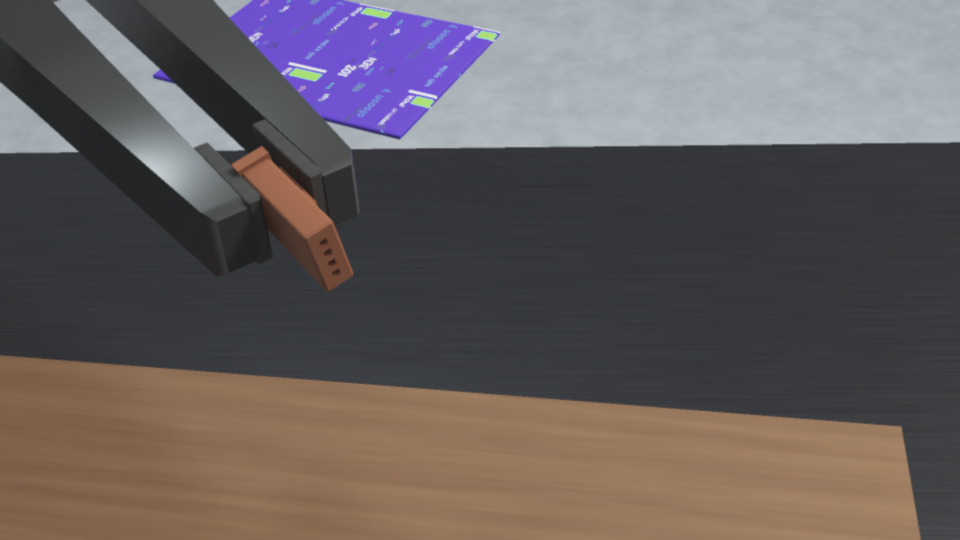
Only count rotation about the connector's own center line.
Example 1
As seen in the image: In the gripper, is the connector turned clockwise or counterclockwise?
counterclockwise

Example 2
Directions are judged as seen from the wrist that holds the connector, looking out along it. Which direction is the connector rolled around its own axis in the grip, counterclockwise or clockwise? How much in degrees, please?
clockwise, 11.2°

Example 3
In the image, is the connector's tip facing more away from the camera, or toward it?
toward

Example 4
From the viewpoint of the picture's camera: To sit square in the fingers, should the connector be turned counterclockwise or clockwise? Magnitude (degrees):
clockwise, 11.2°

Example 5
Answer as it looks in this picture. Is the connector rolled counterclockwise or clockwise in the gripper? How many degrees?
counterclockwise, 11.2°
